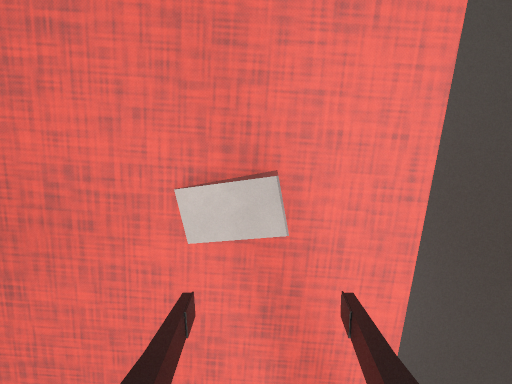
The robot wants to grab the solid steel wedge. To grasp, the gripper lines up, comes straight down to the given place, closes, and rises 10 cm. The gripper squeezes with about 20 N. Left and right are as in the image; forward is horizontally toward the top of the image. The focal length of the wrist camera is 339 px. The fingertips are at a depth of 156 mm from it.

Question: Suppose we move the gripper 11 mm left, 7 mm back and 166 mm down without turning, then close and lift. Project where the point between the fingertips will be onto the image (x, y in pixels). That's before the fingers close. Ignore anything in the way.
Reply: [254, 210]

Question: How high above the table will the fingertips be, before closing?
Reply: 15 mm

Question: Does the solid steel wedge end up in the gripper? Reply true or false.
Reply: false
